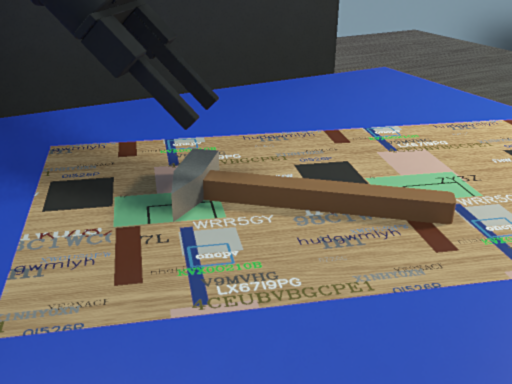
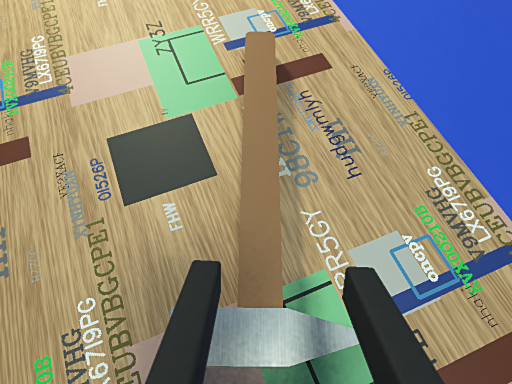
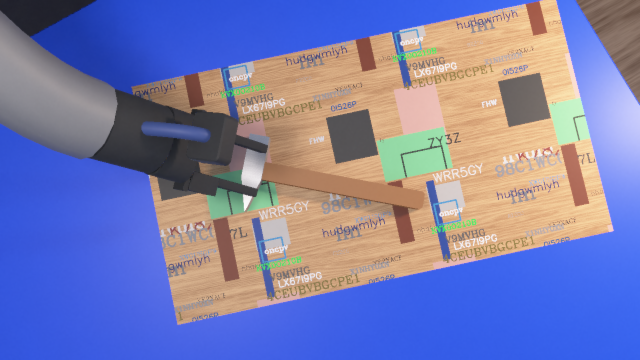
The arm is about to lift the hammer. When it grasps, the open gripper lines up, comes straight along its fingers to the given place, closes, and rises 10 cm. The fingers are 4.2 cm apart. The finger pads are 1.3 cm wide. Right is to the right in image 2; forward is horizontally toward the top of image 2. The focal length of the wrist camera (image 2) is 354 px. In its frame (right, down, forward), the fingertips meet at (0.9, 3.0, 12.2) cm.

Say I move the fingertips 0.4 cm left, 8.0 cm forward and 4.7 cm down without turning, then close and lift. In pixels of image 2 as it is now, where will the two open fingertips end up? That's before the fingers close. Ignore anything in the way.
(226, 158) and (300, 161)

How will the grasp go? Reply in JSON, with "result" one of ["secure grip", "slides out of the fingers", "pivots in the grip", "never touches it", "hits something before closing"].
{"result": "never touches it"}

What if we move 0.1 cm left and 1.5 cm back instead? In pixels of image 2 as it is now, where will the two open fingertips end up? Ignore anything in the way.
(215, 323) and (344, 329)

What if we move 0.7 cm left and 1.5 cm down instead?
(205, 287) and (315, 291)
